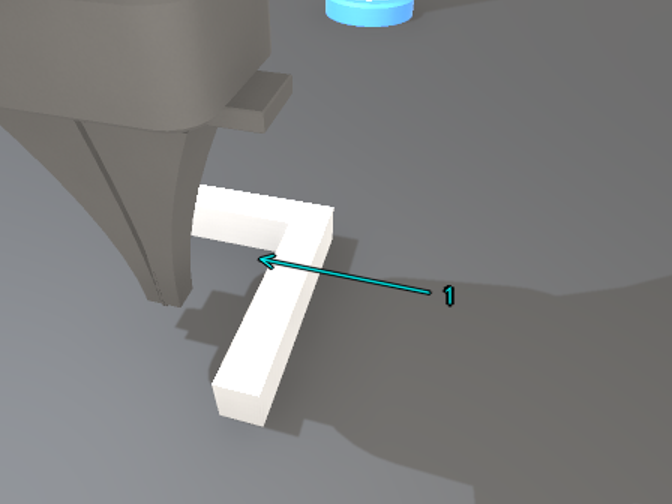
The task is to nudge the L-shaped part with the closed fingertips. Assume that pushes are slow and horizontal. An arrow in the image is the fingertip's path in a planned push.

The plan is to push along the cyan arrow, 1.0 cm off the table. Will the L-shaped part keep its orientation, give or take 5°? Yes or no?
Yes
